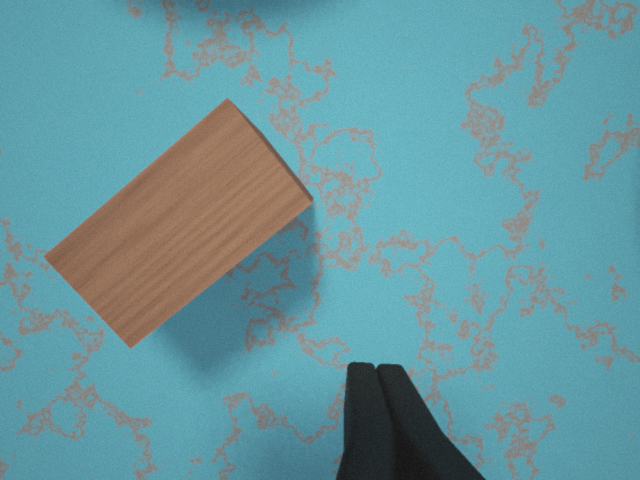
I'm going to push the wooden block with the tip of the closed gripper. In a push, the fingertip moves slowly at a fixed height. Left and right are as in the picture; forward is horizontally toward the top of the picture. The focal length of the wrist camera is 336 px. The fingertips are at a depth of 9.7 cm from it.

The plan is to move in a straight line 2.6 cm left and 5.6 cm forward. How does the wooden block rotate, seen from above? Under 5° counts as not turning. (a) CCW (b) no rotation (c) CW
a

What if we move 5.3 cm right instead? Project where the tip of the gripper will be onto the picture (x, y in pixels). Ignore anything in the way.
(557, 391)

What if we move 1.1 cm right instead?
(411, 391)

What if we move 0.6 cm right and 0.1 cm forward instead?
(395, 389)

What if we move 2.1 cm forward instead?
(375, 323)

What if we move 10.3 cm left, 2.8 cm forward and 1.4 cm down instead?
(41, 286)

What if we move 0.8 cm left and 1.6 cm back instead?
(346, 442)
